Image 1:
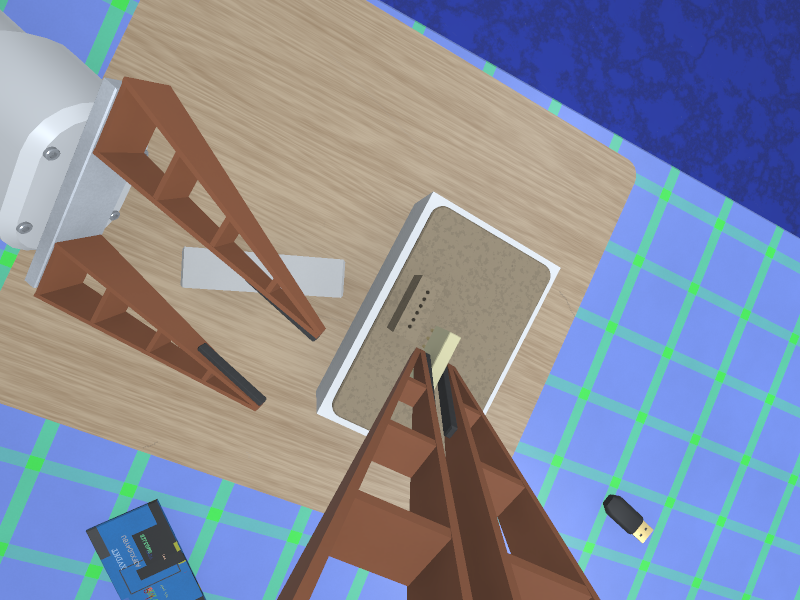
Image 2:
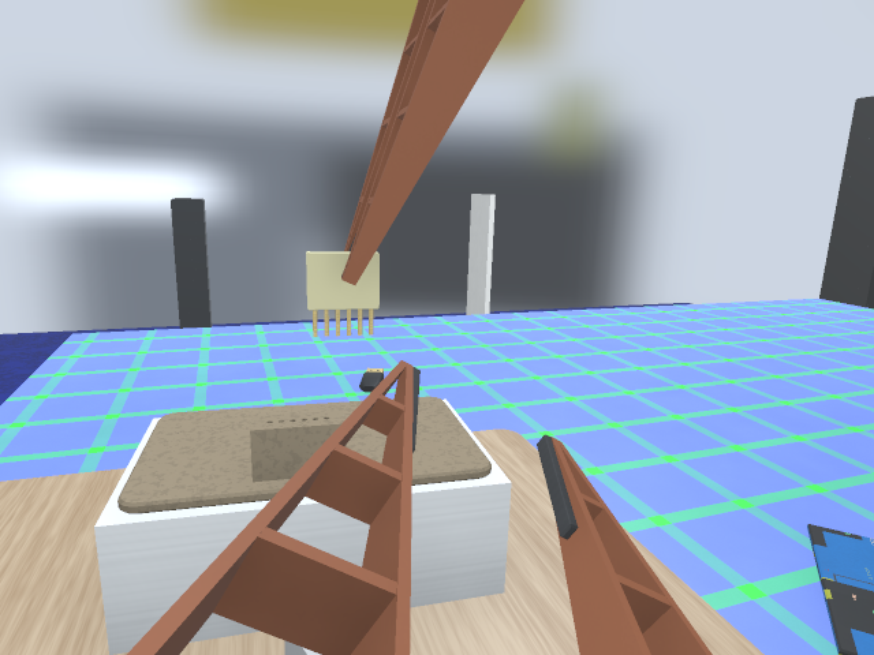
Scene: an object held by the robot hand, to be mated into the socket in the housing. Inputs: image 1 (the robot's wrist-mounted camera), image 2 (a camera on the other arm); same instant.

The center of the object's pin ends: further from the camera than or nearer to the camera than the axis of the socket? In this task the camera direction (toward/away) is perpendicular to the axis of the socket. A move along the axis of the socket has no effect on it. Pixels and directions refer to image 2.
Further
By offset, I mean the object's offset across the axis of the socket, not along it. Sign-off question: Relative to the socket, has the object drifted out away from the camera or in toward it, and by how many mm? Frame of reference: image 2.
Out away from the camera, 2.7 mm
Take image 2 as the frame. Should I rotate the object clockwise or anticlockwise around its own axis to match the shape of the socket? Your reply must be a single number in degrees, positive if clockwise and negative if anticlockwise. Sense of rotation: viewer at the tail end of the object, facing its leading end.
0
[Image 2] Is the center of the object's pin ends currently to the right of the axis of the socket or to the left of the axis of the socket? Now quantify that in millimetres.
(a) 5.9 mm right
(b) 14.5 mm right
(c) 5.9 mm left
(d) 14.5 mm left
b
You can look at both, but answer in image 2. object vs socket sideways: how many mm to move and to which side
14.5 mm, left
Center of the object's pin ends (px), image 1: (421, 350)
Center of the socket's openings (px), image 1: (418, 309)
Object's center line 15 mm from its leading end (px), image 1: (431, 357)
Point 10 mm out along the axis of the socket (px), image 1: (424, 311)
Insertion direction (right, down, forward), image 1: [-0.19, -0.06, 0.98]
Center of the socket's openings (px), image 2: (298, 419)
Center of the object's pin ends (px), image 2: (343, 335)
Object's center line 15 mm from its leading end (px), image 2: (343, 288)
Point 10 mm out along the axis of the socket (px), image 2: (297, 390)
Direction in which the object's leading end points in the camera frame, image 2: [-0.03, 0.97, 0.23]
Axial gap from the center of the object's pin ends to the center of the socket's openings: 26.8 mm
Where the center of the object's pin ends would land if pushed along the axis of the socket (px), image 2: (344, 414)
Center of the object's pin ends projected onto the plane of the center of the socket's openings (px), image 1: (407, 339)
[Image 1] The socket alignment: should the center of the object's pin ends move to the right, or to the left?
Right
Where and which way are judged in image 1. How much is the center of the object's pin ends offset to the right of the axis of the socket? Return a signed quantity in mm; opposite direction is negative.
-5.3
